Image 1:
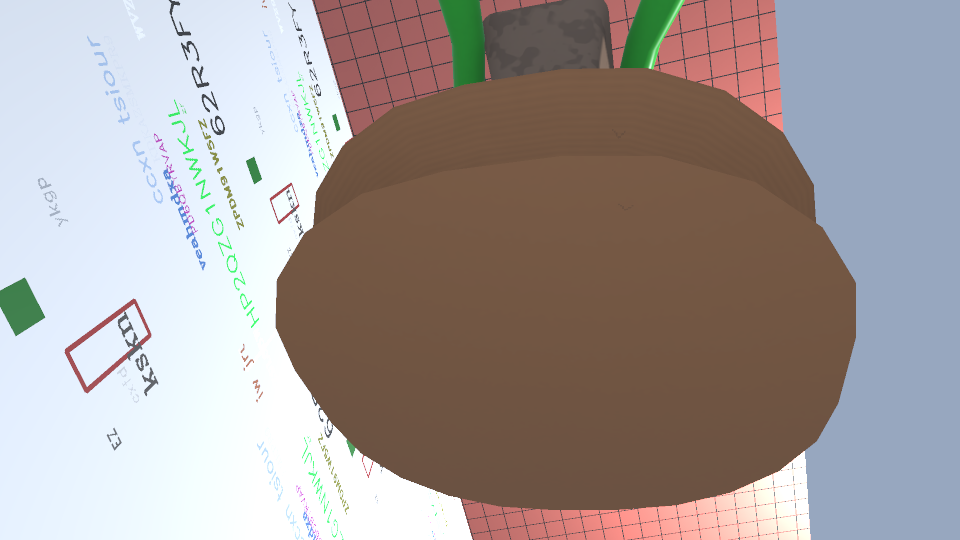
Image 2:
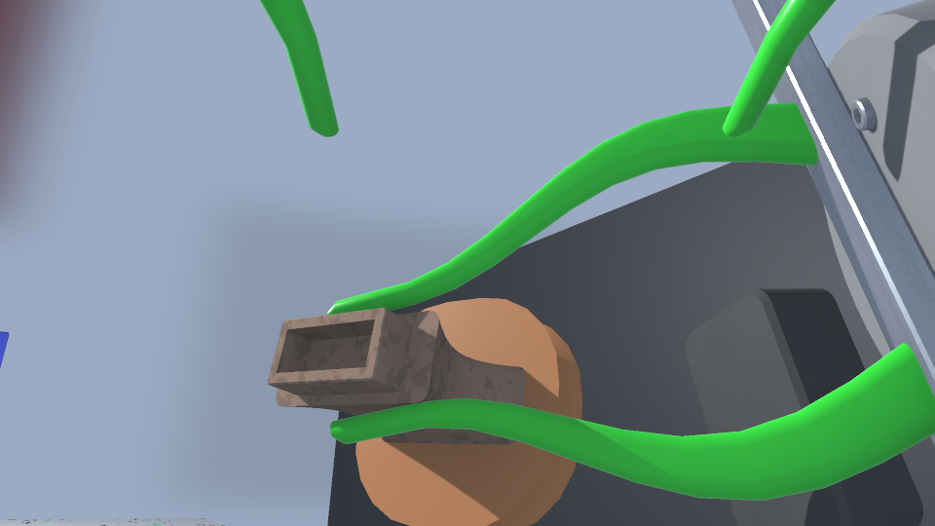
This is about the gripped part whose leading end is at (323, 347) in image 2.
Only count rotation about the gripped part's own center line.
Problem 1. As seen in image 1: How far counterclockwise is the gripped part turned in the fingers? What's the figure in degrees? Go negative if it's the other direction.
13.0

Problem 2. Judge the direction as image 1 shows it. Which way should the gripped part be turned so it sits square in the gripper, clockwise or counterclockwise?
Clockwise

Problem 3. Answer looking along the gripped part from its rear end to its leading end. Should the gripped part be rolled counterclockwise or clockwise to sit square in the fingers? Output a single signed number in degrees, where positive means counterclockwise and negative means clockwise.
-13.0
